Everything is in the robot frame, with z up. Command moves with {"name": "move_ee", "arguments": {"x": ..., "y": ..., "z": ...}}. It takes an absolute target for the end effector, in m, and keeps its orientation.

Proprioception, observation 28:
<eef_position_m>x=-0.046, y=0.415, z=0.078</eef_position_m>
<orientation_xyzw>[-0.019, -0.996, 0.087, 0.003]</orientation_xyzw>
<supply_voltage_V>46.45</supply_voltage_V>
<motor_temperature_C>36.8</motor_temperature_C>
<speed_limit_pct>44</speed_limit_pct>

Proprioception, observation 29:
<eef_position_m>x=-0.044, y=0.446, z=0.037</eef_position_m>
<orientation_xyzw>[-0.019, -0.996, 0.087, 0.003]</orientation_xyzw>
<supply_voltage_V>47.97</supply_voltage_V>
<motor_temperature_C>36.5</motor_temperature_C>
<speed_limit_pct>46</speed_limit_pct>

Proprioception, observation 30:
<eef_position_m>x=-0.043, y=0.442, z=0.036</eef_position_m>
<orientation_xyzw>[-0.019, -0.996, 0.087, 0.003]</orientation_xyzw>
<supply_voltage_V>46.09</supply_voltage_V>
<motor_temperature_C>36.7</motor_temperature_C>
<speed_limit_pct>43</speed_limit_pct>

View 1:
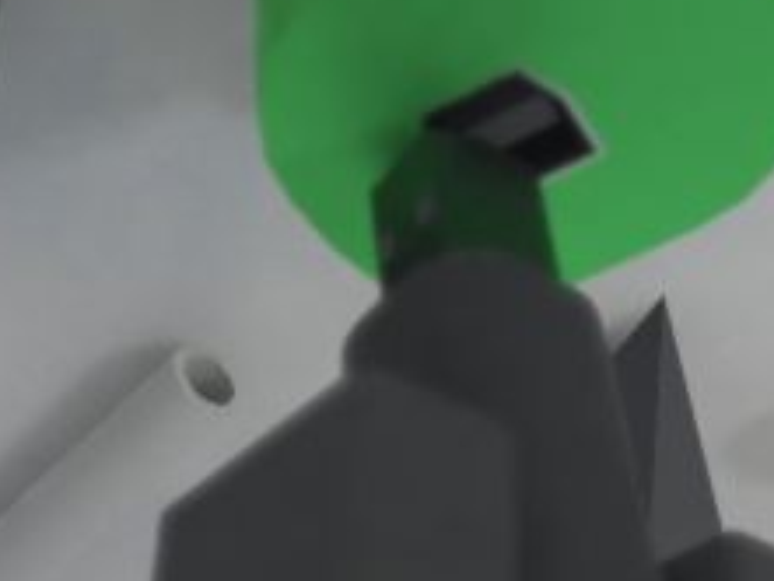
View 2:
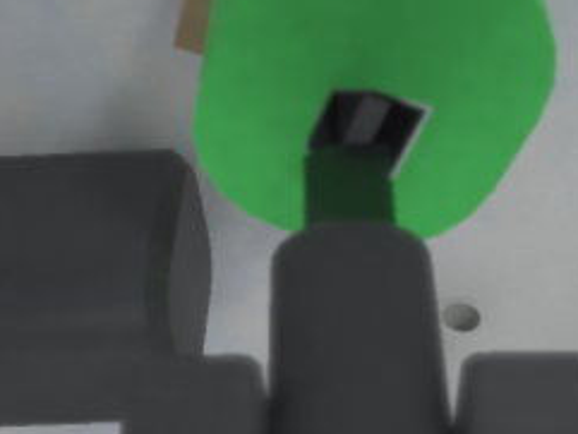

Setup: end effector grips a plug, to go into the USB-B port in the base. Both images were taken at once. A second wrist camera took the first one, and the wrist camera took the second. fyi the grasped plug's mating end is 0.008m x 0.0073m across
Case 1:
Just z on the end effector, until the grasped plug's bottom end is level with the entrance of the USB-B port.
{"name": "move_ee", "arguments": {"x": -0.043, "y": 0.442, "z": 0.035}}
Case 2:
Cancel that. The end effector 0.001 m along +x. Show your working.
Now at x=-0.043, y=0.442, z=0.036
Move by x=0.001, y=0.000, z=0.000
x: -0.043 + 0.001 = -0.042
y: 0.442 + 0.000 = 0.442
z: 0.036 + 0.000 = 0.036
=> {"name": "move_ee", "arguments": {"x": -0.042, "y": 0.442, "z": 0.036}}
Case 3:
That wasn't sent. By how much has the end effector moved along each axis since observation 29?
x=0.001, y=-0.004, z=-0.001
